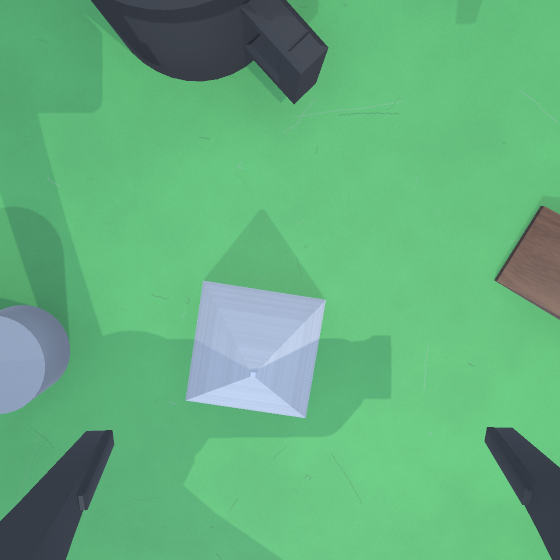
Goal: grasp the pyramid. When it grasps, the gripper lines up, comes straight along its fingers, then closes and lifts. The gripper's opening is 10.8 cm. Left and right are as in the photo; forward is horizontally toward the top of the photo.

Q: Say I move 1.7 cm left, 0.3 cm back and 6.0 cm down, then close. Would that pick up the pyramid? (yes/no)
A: no

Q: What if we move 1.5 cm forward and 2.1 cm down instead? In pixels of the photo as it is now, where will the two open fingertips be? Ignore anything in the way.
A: (130, 365) and (461, 364)

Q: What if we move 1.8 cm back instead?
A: (115, 496) and (482, 492)

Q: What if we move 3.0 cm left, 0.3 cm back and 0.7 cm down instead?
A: (20, 439) and (378, 436)

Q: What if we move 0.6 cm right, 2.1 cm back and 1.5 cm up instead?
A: (122, 534) and (524, 528)
